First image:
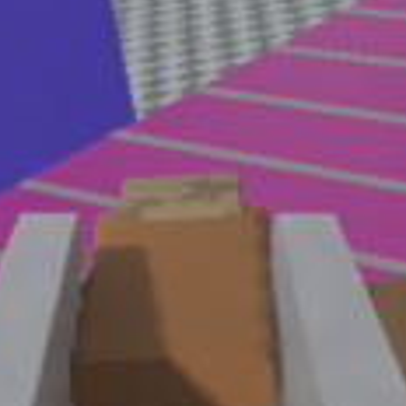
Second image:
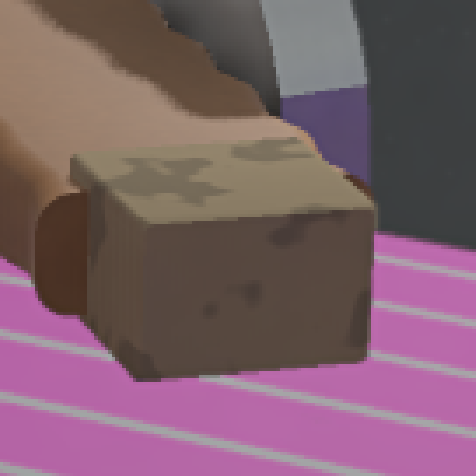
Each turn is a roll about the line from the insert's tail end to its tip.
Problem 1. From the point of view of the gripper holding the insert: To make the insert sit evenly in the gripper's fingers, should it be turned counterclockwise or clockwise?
clockwise

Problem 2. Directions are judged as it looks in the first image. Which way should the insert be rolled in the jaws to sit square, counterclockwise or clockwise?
clockwise

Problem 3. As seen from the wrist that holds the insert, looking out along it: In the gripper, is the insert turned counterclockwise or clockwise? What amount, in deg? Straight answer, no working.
counterclockwise, 4 degrees

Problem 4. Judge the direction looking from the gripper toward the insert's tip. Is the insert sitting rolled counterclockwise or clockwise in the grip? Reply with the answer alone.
counterclockwise
